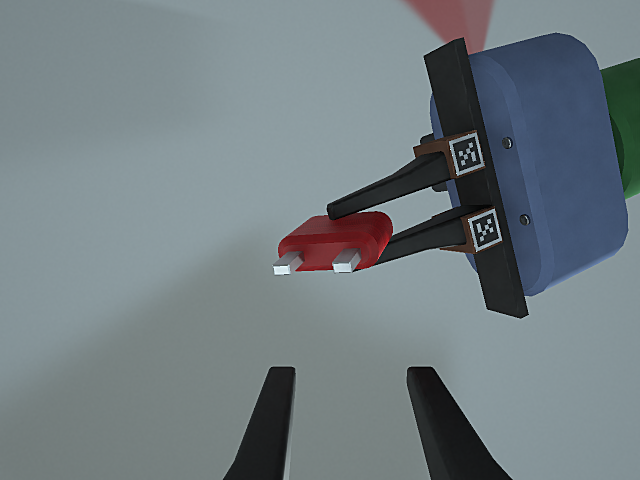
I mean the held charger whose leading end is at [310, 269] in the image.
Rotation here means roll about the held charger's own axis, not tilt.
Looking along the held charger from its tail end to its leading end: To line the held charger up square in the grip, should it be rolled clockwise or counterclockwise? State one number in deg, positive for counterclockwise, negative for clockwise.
-9
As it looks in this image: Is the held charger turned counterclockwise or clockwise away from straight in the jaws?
Clockwise
